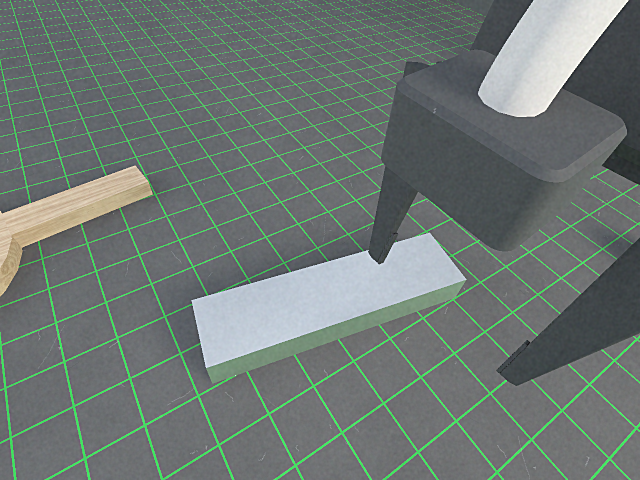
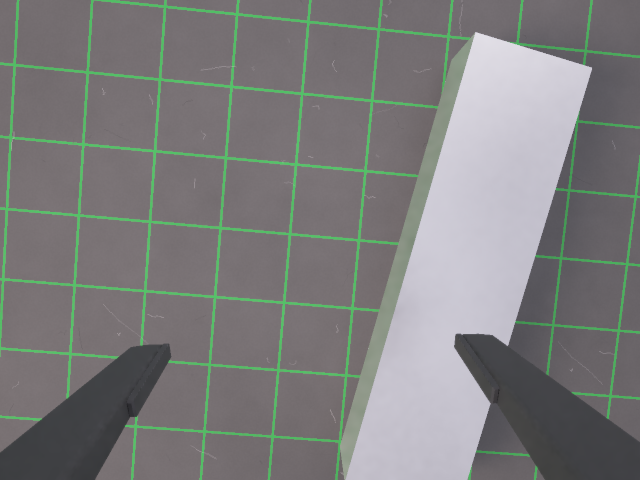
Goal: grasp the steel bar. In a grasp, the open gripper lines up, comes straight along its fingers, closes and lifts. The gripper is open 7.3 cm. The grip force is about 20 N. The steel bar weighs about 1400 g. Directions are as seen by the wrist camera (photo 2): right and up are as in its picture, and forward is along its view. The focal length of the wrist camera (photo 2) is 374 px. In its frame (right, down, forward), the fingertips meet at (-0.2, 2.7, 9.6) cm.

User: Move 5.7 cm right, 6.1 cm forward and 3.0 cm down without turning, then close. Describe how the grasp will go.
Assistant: A finger hits the steel bar on the way in.

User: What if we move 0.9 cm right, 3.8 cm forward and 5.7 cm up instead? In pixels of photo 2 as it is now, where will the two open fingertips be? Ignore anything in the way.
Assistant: (238, 157) and (442, 152)

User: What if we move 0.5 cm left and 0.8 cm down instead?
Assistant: (152, 381) and (436, 371)

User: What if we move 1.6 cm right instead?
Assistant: (231, 349) and (513, 340)

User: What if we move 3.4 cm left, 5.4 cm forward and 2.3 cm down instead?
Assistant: (139, 367) and (322, 360)

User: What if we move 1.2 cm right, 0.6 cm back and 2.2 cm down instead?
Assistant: (209, 447) and (510, 435)

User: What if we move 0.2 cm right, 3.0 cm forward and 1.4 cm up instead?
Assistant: (211, 280) and (426, 273)

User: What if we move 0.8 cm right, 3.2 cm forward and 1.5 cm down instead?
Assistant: (230, 366) and (442, 359)

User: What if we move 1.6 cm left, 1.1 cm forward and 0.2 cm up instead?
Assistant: (131, 330) and (386, 322)
